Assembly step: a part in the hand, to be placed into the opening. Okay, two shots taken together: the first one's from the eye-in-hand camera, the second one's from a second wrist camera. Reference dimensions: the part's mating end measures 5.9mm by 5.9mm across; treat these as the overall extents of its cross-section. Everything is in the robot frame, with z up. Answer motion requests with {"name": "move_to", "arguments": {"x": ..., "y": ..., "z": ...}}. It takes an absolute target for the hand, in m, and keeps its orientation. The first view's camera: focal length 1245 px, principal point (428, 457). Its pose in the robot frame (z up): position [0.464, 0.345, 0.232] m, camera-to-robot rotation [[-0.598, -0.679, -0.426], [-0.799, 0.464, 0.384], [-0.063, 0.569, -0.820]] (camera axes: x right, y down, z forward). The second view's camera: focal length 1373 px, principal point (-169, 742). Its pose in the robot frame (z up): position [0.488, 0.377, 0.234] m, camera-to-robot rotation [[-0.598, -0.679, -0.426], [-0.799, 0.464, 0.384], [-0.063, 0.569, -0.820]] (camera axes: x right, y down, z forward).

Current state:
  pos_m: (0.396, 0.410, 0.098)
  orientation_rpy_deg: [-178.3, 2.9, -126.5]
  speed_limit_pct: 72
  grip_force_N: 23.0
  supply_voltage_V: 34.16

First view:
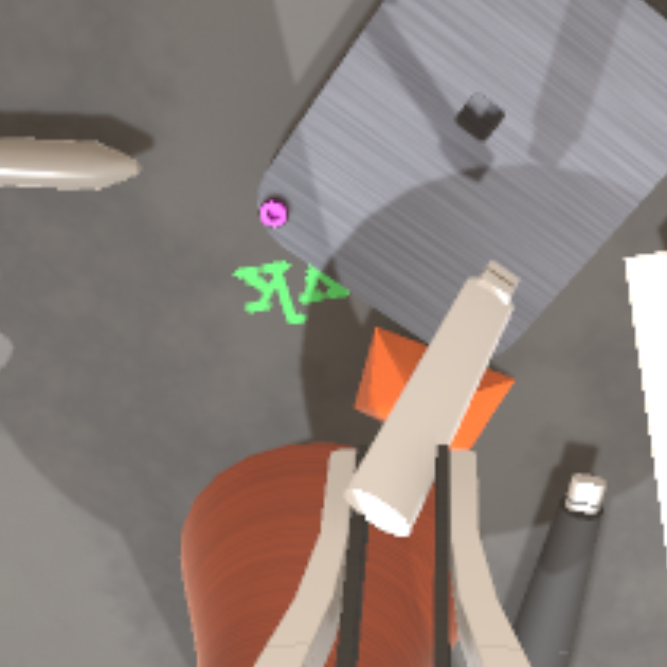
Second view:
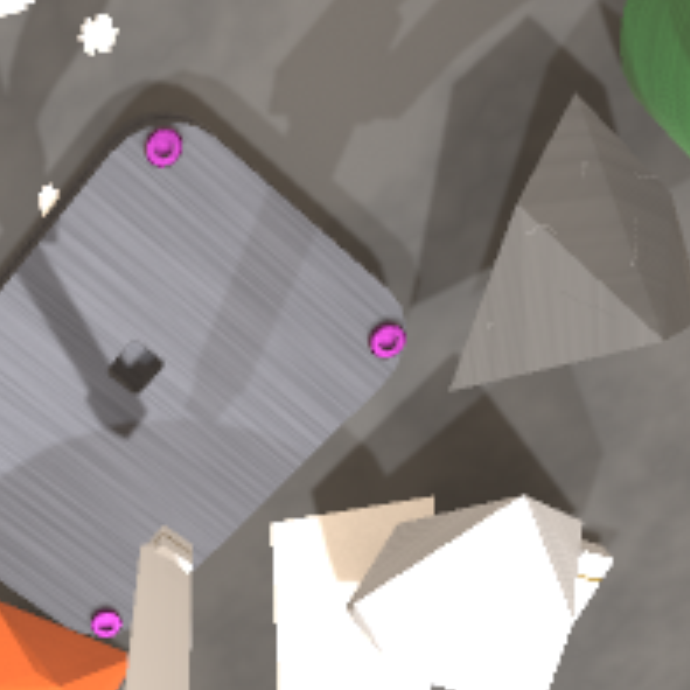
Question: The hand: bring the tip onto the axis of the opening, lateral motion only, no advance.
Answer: {"name": "move_to", "arguments": {"x": 0.414, "y": 0.402, "z": 0.098}}
